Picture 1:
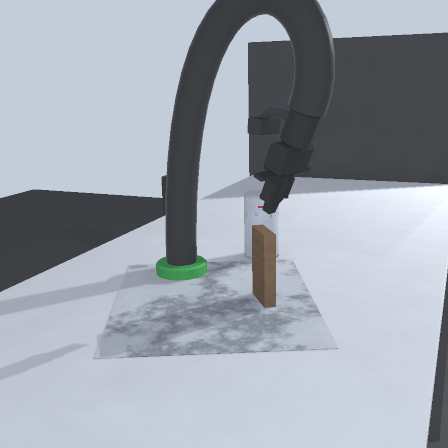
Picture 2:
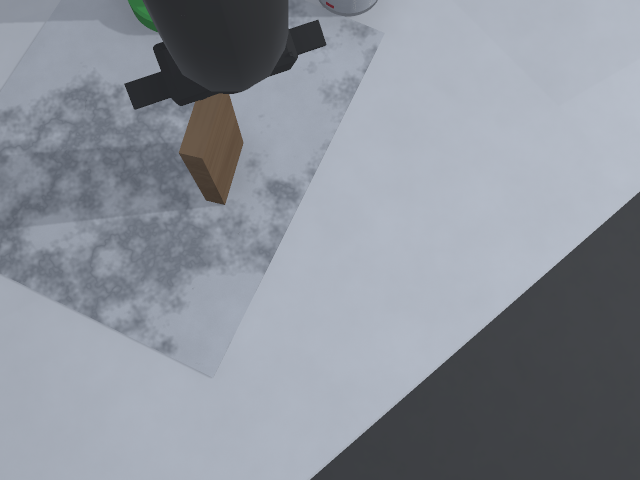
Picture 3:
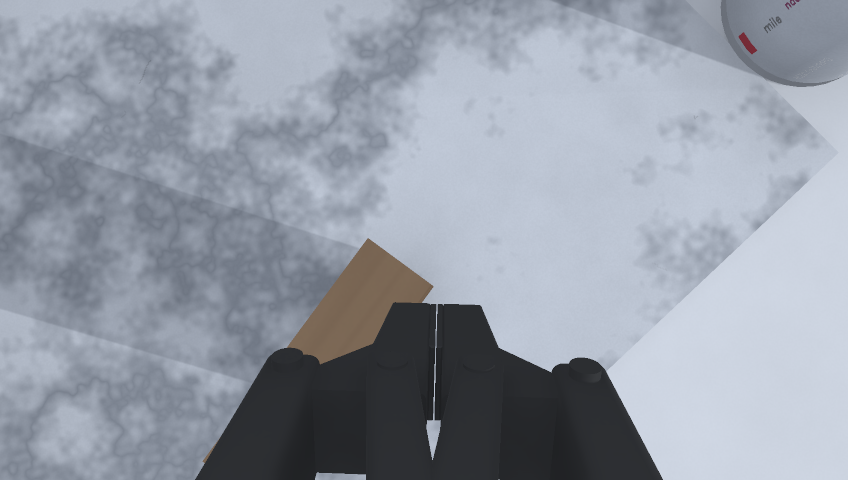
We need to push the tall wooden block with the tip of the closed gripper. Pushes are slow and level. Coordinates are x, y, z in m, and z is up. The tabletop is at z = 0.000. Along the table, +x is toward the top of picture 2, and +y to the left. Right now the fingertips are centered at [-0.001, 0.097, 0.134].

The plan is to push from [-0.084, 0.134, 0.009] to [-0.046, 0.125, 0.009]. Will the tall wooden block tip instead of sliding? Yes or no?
No
